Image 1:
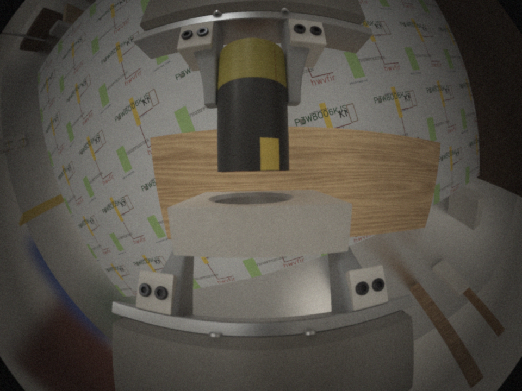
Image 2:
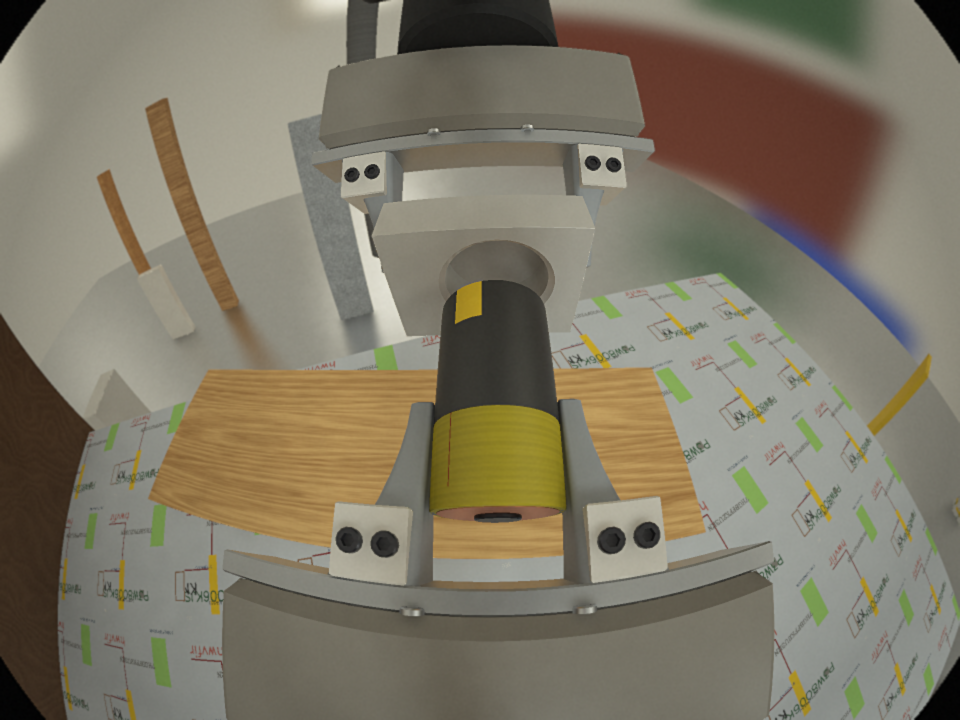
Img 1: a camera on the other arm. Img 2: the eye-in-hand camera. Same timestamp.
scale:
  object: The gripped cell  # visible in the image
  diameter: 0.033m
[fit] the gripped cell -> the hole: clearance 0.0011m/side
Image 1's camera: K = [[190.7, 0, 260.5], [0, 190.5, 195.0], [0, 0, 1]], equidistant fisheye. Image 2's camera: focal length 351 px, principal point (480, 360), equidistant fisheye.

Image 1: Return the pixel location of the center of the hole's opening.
(251, 197)
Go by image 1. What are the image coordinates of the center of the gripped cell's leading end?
(253, 171)
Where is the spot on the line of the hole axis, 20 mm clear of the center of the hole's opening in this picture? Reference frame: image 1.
(250, 153)
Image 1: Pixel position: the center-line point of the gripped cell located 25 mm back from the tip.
(252, 118)
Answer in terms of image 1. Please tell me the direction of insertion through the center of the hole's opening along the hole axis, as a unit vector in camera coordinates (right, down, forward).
[0.02, 0.99, 0.12]
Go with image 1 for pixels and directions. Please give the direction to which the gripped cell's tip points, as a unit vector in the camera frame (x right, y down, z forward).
[0.02, 0.99, 0.12]
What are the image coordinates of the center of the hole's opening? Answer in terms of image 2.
(496, 285)
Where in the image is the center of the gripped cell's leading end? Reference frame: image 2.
(494, 315)
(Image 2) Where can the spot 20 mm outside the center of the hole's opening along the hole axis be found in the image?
(498, 332)
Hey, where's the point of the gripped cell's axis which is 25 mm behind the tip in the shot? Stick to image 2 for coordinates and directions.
(495, 384)
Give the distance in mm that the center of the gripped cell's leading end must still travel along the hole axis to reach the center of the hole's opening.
11.6 mm
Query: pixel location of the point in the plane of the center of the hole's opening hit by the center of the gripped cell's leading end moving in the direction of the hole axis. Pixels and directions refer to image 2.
(493, 289)
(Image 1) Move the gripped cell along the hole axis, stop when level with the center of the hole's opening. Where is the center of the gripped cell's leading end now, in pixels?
(254, 196)
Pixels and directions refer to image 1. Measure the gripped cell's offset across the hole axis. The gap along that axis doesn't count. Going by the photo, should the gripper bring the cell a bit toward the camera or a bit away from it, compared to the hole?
A bit toward the camera, 1.9 mm.
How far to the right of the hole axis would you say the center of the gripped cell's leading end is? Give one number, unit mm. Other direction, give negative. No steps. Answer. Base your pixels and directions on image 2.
-1.3
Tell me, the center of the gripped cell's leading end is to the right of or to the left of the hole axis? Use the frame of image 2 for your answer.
Left
